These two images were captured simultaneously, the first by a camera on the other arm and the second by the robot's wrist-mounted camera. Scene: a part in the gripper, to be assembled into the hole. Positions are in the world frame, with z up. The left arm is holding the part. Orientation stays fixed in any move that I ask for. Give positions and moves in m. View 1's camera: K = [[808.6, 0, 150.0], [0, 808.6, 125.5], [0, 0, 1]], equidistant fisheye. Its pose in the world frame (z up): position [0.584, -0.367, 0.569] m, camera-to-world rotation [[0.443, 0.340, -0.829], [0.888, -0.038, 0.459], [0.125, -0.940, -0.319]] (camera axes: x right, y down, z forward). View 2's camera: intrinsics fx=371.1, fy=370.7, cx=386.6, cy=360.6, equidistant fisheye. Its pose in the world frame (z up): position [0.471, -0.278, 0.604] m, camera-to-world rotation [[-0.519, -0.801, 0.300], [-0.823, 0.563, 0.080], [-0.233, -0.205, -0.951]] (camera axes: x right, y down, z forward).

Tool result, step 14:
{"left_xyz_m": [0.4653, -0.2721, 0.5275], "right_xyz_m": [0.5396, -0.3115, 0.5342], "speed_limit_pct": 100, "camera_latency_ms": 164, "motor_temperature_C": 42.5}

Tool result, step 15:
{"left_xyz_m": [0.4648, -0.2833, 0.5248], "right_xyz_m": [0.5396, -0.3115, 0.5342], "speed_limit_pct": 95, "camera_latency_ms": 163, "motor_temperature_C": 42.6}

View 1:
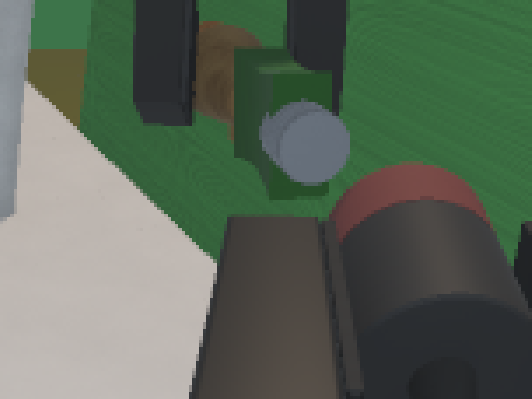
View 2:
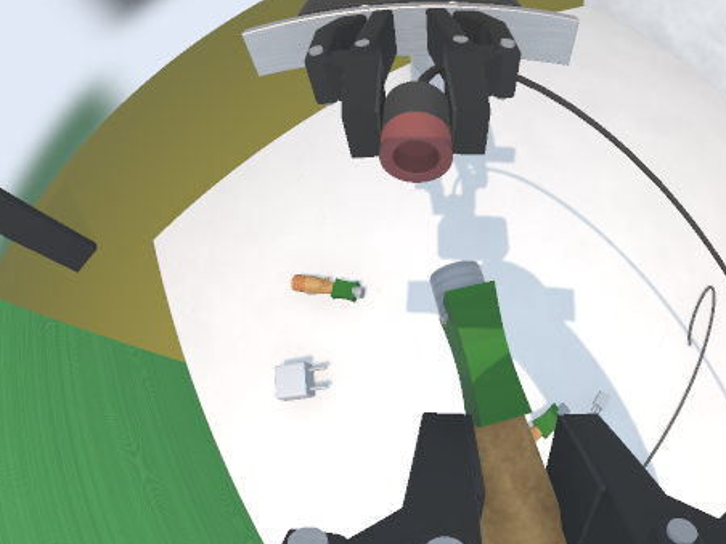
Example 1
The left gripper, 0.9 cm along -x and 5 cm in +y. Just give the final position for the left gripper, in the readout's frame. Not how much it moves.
[0.4558, -0.2333, 0.5248]
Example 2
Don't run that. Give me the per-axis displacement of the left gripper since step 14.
[-0.0005, -0.0112, -0.0027]
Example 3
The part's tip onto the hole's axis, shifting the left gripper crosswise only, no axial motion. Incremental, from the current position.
[0.0046, 0.0062, 0.0045]
